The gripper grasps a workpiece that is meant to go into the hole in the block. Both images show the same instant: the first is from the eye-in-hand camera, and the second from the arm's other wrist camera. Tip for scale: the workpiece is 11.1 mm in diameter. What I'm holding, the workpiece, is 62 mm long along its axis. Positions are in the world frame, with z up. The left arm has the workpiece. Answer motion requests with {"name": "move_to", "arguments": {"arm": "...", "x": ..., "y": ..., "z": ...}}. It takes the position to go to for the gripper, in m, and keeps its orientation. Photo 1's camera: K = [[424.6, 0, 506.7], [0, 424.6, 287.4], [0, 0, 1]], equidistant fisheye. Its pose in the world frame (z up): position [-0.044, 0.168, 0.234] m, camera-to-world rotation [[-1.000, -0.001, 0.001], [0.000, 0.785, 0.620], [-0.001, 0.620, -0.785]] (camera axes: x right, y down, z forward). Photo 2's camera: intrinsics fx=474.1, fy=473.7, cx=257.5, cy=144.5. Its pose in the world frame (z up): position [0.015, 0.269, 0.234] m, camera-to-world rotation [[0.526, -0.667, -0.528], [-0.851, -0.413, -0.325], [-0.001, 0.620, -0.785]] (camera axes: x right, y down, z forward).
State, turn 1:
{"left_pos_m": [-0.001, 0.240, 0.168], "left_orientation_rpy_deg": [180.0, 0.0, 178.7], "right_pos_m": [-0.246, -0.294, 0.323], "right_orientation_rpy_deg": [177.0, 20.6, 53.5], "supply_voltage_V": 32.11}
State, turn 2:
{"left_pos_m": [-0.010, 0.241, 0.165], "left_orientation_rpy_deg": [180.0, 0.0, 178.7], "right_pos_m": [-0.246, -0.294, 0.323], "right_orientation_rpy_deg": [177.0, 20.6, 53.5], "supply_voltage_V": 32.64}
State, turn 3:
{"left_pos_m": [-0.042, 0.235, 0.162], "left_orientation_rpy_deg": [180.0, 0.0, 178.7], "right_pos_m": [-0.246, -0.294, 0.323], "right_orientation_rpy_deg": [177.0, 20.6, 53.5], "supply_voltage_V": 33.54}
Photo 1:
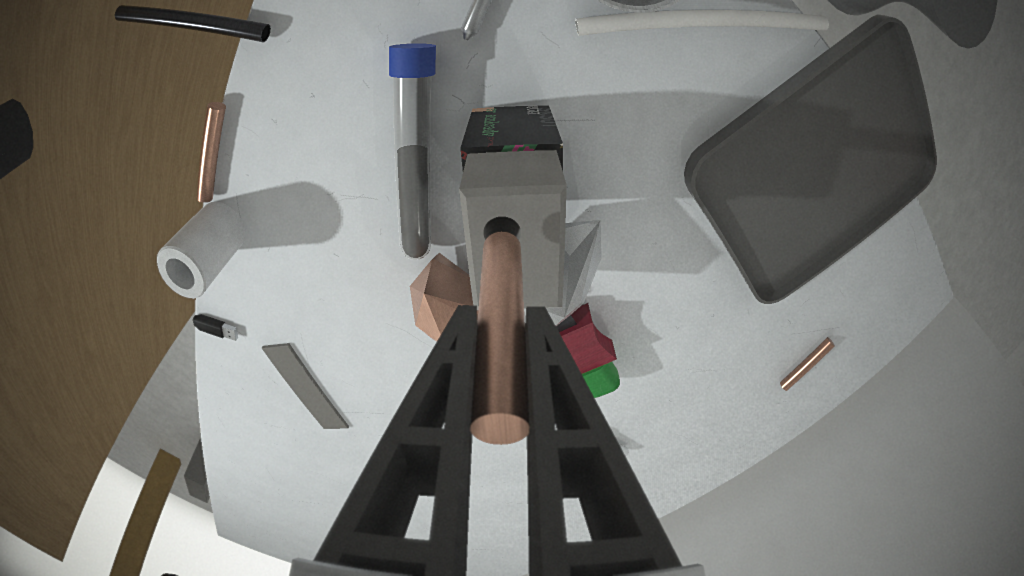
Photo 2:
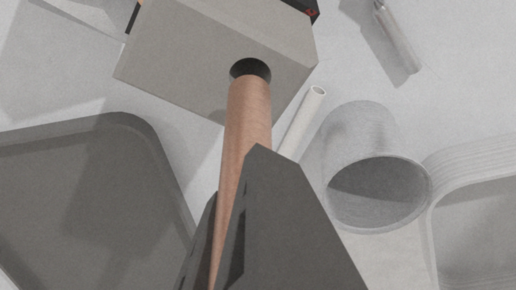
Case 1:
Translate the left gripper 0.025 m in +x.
{"name": "move_to", "arguments": {"arm": "left", "x": -0.017, "y": 0.235, "z": 0.162}}

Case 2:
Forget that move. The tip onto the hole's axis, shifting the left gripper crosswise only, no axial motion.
{"name": "move_to", "arguments": {"arm": "left", "x": -0.042, "y": 0.235, "z": 0.162}}

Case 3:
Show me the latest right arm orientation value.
[177.0, 20.6, 53.5]
